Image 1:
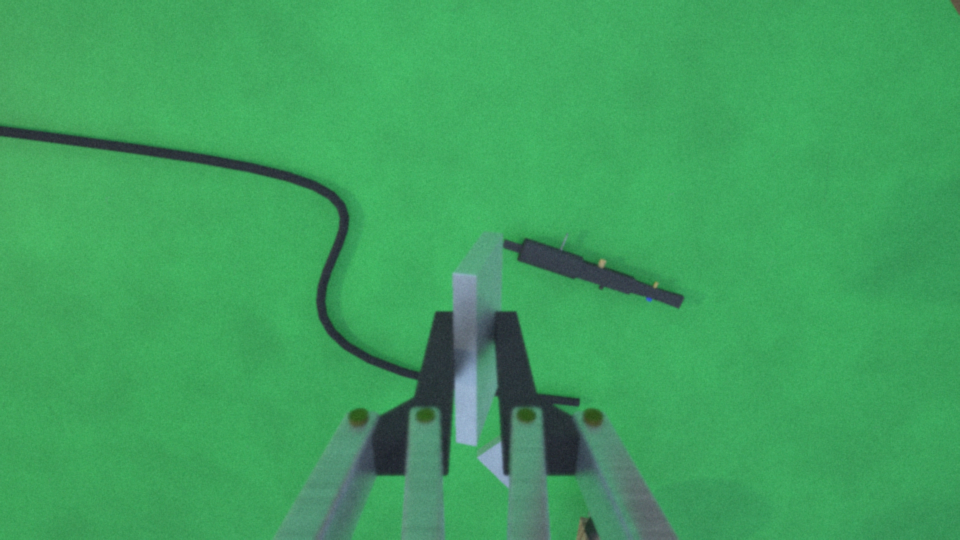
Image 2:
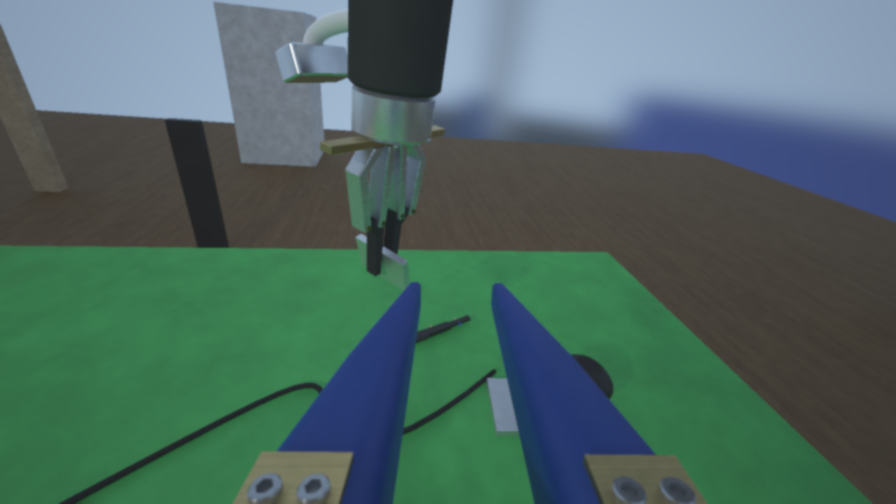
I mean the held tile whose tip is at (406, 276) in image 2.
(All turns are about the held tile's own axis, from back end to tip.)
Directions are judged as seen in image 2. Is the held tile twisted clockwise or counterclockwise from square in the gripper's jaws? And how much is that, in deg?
counterclockwise, 15 deg

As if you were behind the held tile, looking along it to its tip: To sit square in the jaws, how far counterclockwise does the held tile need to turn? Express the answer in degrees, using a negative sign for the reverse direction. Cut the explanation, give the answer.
15
